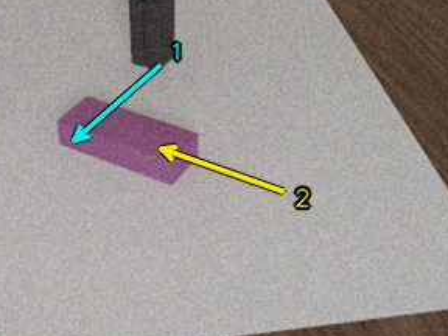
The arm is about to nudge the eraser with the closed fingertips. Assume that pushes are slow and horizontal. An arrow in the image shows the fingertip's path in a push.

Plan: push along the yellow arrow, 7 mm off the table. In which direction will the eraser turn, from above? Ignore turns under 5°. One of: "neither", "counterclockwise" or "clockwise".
neither
